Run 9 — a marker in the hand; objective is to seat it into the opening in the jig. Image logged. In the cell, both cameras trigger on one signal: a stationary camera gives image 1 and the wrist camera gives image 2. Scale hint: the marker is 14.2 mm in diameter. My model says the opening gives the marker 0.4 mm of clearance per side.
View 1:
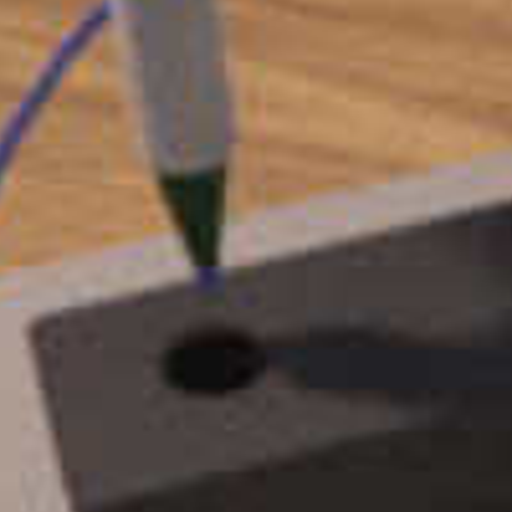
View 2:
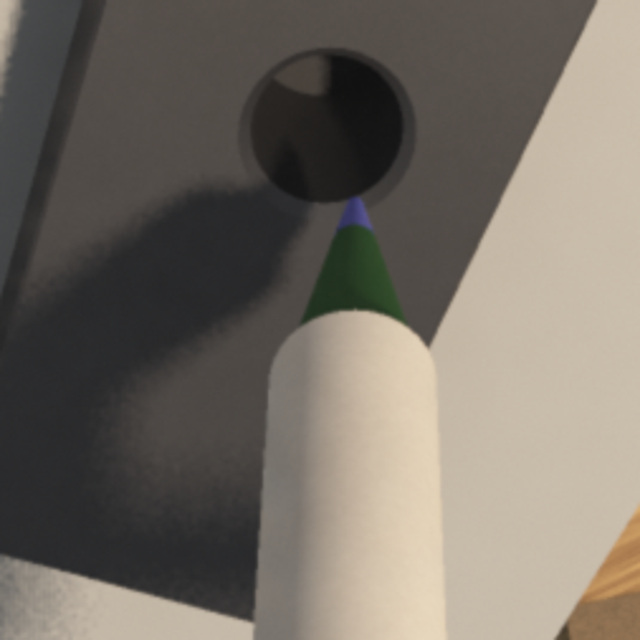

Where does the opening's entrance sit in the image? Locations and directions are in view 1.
[216, 356]
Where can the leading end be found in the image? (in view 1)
[211, 297]
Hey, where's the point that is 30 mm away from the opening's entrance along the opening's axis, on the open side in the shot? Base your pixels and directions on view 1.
[185, 199]
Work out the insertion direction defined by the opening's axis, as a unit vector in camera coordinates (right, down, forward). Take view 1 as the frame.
[0.03, 0.73, 0.69]
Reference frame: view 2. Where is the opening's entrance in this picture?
[327, 137]
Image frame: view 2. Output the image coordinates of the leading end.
[354, 204]
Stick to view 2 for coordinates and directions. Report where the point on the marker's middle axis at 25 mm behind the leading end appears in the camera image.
[353, 352]
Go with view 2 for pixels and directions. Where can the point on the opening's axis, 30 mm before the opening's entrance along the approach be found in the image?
[336, 305]
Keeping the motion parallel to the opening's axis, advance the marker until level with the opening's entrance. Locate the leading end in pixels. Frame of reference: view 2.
[351, 159]
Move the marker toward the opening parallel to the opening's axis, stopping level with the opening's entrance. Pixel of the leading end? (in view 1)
[220, 341]
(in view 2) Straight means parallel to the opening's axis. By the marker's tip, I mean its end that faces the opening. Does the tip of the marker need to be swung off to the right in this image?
No.
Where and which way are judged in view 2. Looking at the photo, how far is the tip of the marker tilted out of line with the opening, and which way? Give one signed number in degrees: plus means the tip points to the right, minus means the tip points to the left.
2°
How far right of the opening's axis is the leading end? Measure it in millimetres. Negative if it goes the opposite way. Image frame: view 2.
2.3
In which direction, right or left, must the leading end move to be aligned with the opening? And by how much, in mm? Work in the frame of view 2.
Left, 2.3 mm
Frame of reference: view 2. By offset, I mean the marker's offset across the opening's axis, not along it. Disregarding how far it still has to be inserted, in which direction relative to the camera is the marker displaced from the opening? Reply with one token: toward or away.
away
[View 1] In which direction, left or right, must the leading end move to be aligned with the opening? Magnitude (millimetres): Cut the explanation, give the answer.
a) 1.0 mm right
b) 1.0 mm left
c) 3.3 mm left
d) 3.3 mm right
b
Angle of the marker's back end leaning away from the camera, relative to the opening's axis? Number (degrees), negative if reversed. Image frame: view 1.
-2
